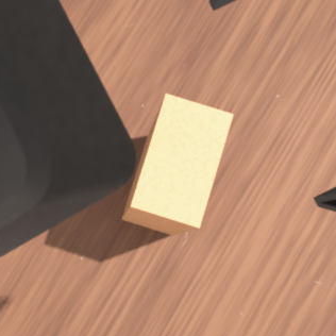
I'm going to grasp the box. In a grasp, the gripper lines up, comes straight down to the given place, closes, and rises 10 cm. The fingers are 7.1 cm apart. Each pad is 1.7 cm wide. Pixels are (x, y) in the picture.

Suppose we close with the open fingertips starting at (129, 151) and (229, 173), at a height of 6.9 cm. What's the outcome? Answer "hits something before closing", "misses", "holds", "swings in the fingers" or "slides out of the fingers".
holds
